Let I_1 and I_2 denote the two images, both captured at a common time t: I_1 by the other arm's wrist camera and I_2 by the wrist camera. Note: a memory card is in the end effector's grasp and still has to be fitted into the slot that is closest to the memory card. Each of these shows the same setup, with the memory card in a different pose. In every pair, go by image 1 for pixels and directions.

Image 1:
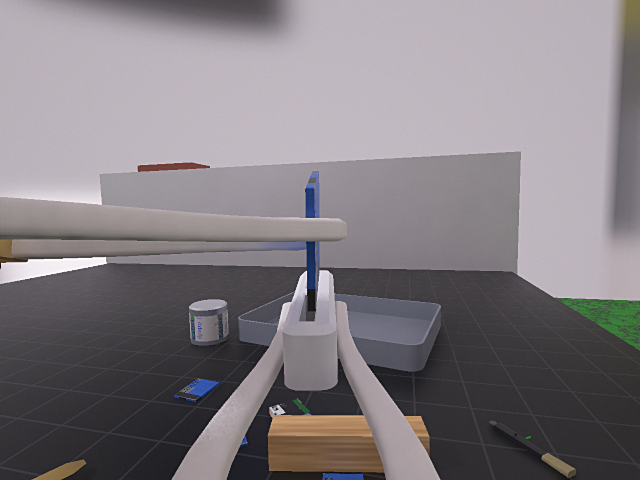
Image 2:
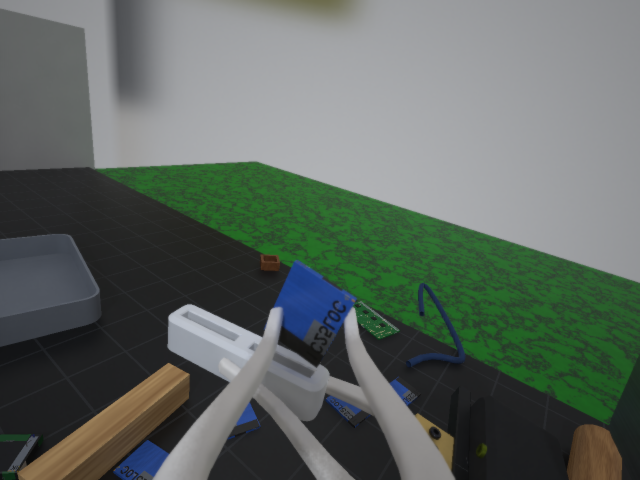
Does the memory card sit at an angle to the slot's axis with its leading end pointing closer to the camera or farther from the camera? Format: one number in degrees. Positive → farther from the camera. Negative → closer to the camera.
13
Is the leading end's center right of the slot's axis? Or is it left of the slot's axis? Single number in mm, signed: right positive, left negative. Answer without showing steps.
2
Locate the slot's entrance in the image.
[309, 305]

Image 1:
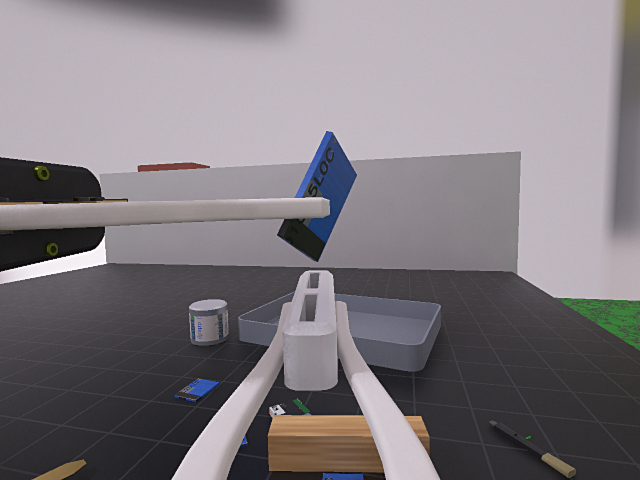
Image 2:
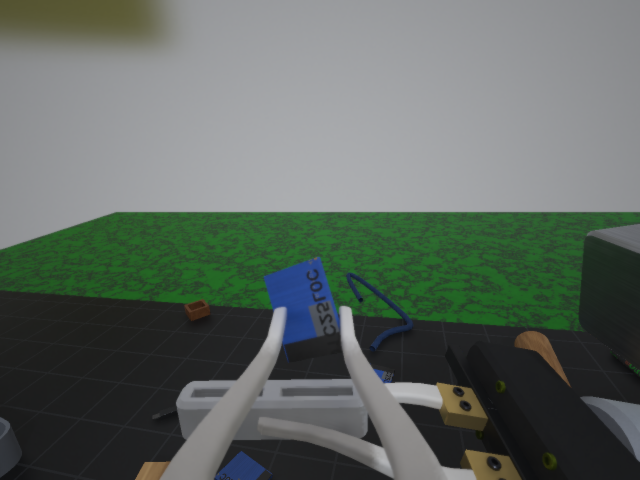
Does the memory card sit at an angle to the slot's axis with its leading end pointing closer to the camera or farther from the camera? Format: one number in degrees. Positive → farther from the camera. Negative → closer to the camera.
-16
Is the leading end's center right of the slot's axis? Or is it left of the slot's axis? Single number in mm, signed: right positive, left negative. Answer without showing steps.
-2
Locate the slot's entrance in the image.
[309, 305]

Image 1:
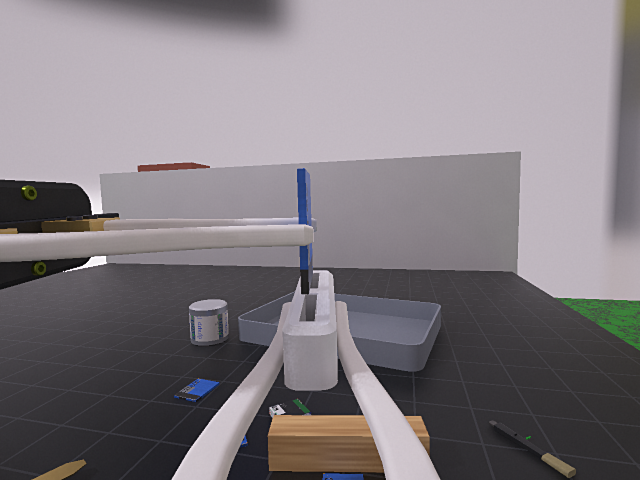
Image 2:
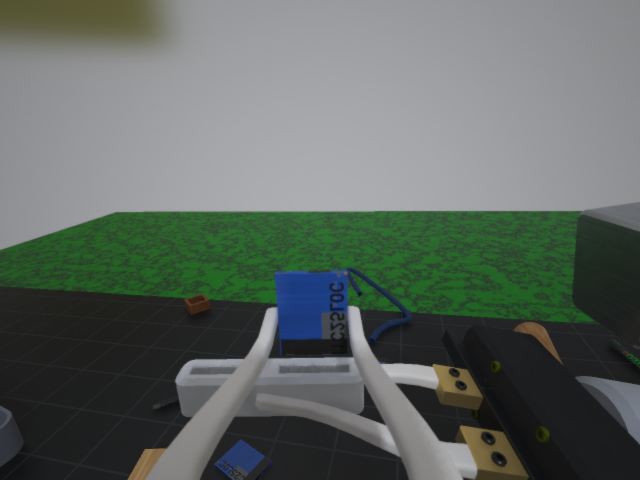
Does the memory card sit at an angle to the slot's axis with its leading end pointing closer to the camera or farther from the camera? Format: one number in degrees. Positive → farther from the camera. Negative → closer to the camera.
0
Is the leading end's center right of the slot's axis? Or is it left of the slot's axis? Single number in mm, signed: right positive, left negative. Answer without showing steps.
0
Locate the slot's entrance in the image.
[309, 305]

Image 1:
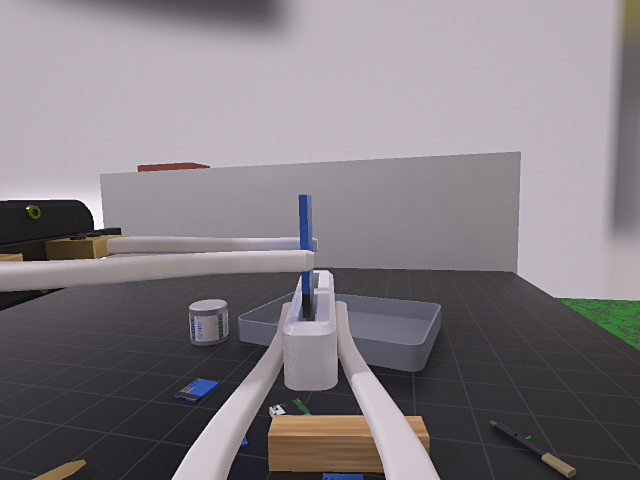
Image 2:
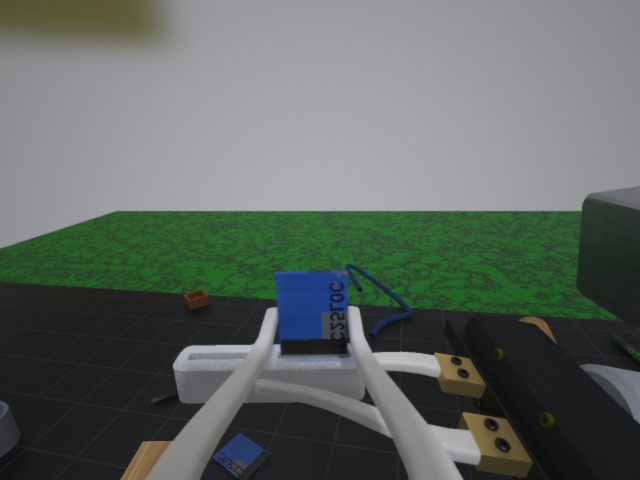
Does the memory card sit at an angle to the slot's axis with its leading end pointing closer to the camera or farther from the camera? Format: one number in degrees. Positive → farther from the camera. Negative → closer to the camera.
0
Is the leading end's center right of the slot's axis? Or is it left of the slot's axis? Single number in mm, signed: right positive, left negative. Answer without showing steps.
0
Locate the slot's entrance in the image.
[309, 305]
